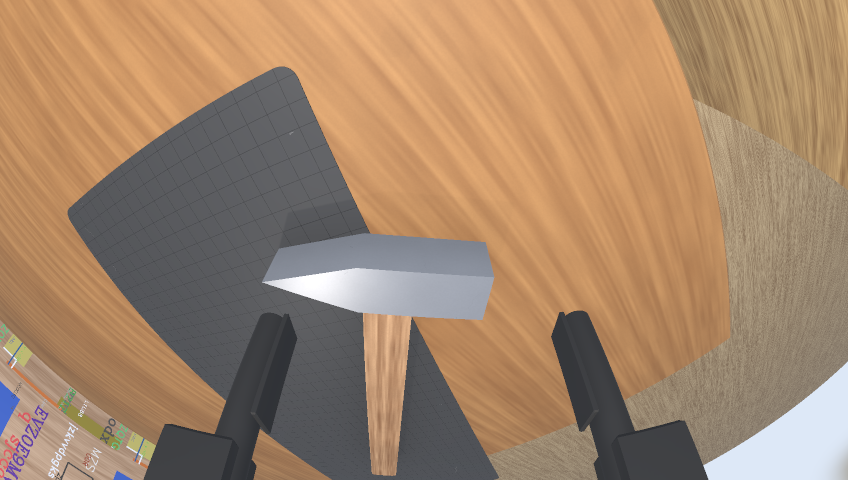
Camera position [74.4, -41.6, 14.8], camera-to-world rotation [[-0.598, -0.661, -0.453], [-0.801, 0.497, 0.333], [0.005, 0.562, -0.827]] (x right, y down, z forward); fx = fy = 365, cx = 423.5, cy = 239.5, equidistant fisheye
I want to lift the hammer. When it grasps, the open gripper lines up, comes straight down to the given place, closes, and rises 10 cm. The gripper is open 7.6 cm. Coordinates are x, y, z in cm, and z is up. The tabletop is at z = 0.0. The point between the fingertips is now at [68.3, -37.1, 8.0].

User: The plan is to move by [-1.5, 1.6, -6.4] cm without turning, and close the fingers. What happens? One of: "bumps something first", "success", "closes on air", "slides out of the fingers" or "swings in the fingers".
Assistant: bumps something first

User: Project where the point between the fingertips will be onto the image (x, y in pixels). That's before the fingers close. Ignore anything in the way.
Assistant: [415, 255]

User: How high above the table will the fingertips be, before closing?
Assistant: 1.6 cm

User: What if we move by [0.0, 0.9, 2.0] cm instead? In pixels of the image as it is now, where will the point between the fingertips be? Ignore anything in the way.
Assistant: [394, 401]

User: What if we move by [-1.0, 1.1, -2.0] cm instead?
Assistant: [415, 312]

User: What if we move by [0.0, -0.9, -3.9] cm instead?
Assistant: [443, 234]

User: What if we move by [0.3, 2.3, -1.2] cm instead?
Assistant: [361, 326]

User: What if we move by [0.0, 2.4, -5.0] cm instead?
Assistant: [376, 261]

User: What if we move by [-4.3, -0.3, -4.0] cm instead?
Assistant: [489, 310]

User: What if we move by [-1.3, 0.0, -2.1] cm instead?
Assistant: [447, 304]

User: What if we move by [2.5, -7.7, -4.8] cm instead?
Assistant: [567, 65]
